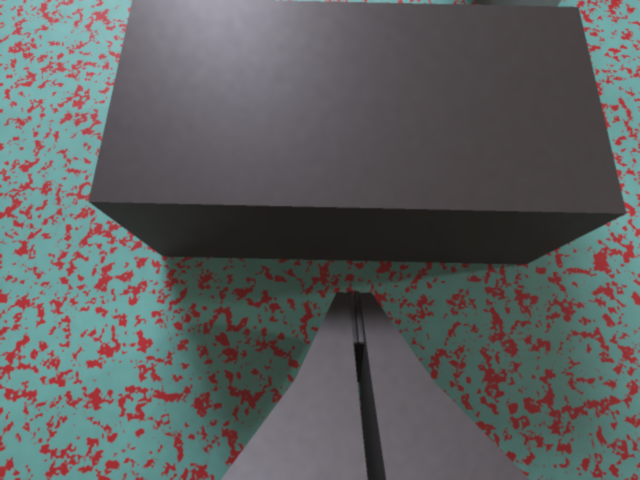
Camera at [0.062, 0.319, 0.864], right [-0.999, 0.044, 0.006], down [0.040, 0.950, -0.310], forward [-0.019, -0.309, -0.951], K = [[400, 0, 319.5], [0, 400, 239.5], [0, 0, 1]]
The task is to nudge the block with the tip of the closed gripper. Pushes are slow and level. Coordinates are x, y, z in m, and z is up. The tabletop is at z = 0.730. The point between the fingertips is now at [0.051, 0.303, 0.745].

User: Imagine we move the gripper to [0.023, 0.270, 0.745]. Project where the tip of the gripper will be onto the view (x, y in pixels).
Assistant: [433, 206]

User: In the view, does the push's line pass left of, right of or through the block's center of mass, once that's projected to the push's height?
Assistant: Right of it

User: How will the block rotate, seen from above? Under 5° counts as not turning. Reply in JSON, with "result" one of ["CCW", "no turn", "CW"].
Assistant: {"result": "CCW"}

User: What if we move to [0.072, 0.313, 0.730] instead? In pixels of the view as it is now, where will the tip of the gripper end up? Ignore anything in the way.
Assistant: [287, 354]

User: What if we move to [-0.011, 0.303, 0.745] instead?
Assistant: [559, 301]

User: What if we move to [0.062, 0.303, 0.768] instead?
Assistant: [314, 299]

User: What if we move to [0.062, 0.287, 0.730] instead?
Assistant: [313, 271]
